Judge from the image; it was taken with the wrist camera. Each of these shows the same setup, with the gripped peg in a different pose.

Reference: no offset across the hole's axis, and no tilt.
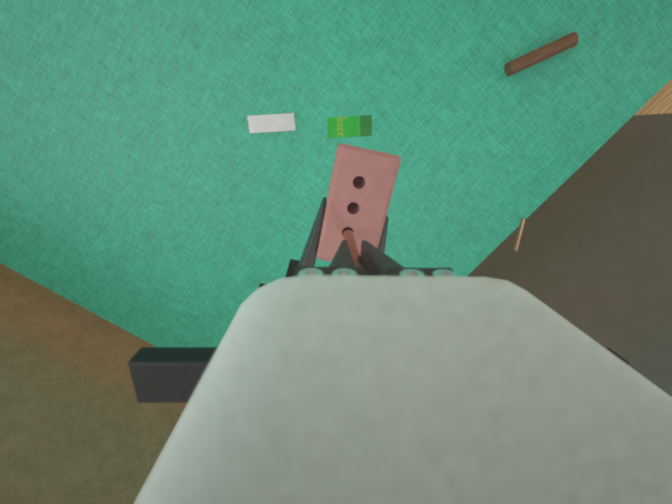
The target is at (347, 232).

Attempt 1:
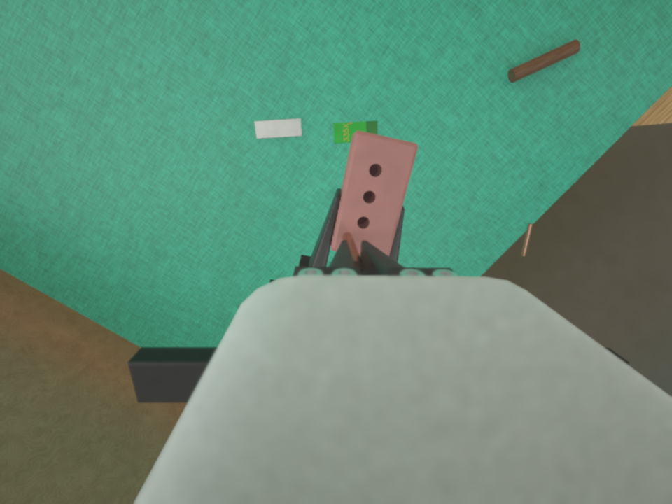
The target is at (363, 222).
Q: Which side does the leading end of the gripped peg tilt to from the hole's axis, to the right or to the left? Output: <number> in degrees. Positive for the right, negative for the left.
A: -0.6
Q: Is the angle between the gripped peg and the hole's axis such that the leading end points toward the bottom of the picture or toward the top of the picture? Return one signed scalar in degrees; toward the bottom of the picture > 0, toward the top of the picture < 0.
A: -0.6
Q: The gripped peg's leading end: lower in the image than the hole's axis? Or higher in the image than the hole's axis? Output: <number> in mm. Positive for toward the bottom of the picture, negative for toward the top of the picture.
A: 8.2
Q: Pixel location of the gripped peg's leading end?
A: (347, 237)

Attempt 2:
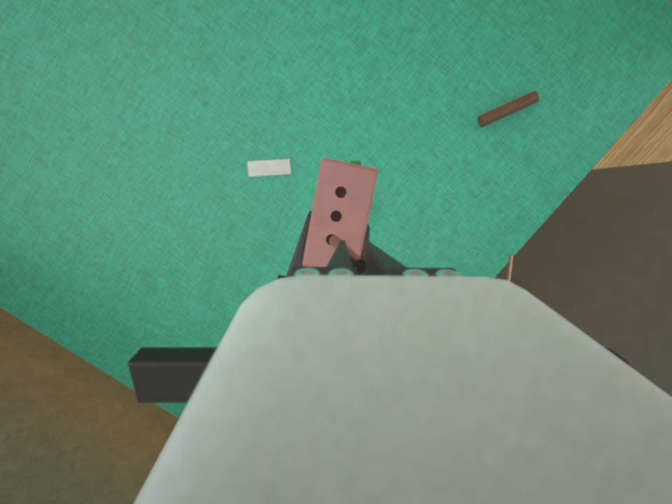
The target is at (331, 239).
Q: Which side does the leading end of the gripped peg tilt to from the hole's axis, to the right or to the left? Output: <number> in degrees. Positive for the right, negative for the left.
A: -10.4
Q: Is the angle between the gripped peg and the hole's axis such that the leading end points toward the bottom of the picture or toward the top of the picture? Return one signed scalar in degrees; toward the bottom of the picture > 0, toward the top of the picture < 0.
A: -6.0
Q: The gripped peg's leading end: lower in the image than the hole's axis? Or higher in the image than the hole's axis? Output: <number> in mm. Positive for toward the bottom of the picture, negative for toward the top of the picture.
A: -1.2
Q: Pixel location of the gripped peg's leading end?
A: (334, 240)

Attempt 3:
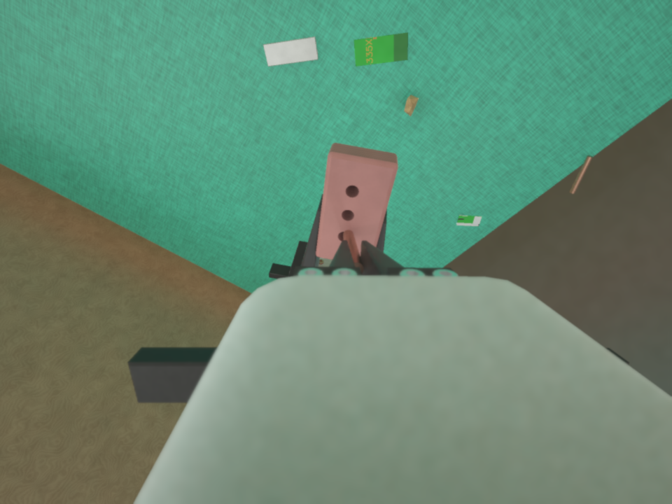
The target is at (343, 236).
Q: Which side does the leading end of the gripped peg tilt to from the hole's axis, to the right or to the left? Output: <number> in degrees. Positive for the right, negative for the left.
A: -6.0
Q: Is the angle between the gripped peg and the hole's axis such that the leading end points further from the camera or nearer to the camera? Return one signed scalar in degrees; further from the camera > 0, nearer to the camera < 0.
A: 19.1
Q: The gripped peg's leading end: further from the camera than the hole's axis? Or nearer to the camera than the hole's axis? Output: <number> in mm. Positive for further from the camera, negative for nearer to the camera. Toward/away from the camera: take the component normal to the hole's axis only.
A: -3.4
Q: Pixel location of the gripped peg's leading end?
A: (348, 235)

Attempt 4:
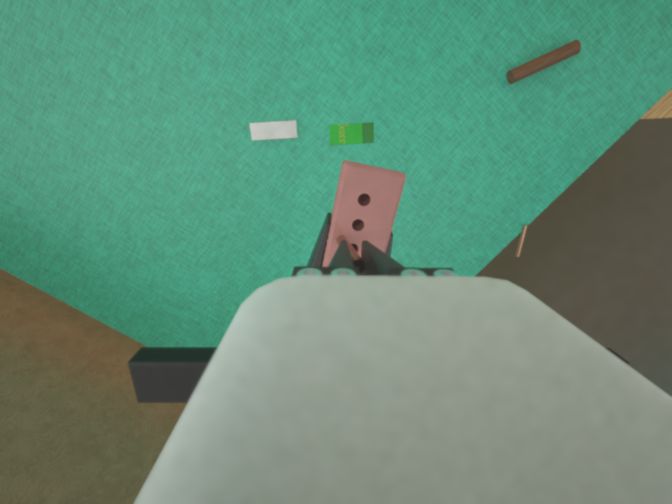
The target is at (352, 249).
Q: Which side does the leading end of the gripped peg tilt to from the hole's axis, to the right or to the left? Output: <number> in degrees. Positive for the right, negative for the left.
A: -6.0
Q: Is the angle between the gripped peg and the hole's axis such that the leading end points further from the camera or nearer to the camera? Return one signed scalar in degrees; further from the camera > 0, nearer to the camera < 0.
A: 3.7
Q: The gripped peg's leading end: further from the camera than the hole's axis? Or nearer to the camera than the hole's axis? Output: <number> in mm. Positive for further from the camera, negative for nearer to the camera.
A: -7.2
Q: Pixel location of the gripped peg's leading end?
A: (341, 240)

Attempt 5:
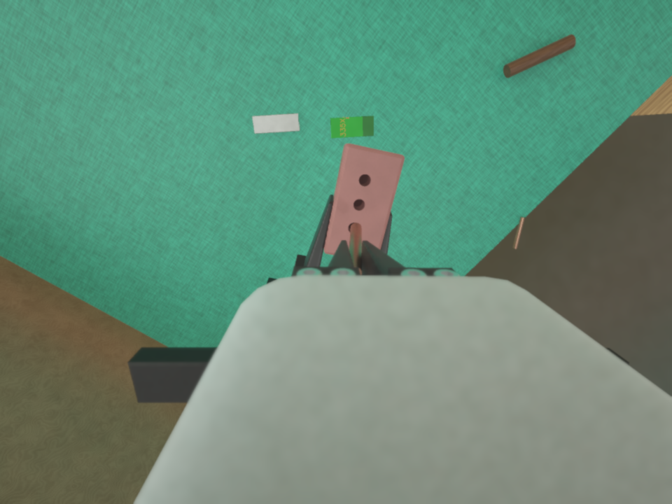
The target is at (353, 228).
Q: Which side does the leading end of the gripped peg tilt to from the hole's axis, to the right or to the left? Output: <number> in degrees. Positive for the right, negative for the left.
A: 7.8
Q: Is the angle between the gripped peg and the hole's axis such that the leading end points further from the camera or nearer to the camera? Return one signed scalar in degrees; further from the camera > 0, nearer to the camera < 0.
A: -4.6
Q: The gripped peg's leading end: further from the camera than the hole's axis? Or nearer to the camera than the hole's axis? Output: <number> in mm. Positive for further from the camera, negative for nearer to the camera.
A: -4.0
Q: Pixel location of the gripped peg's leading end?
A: (356, 227)
